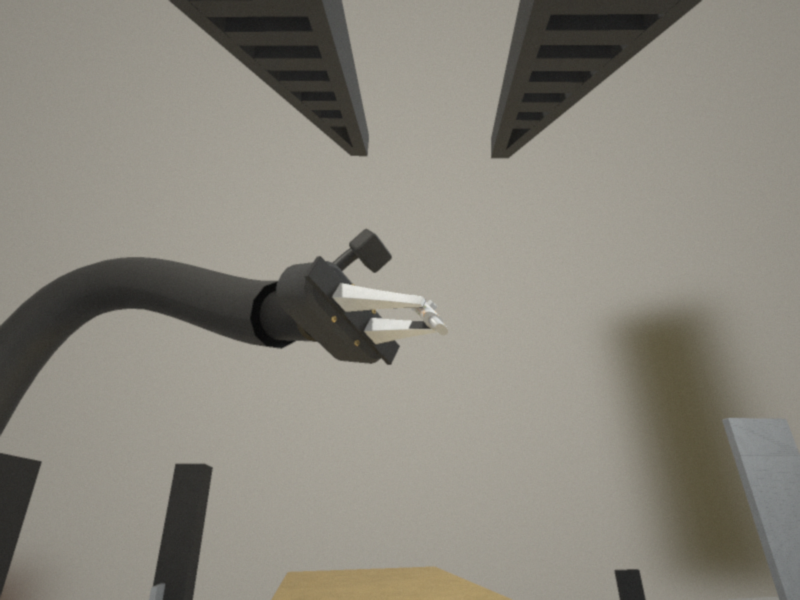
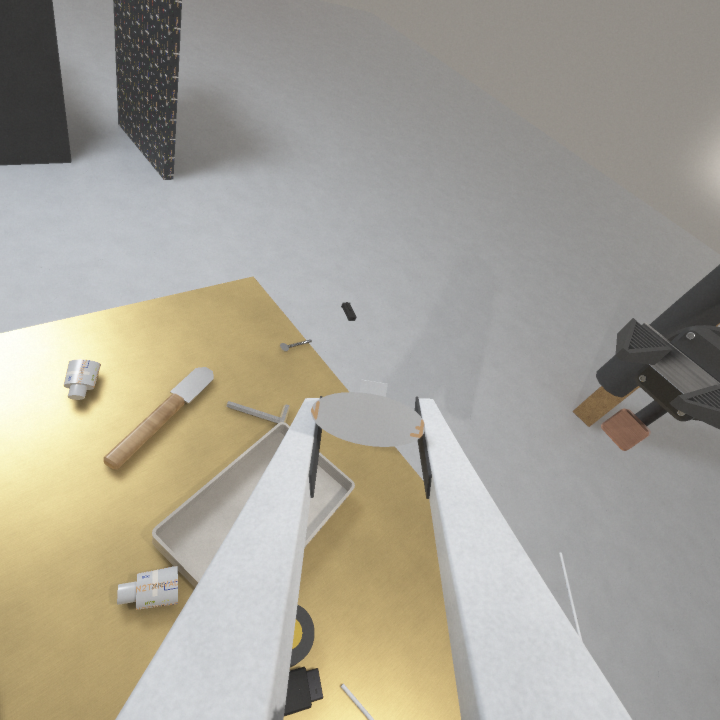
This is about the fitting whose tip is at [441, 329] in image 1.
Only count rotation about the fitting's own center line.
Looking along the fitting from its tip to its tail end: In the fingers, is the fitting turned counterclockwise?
Yes
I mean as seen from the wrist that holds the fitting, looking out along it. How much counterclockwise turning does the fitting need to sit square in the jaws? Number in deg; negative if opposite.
9
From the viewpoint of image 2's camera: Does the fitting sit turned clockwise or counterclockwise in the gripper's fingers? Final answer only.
Clockwise
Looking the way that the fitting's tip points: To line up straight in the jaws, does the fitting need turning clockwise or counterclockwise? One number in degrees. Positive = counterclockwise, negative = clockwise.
9
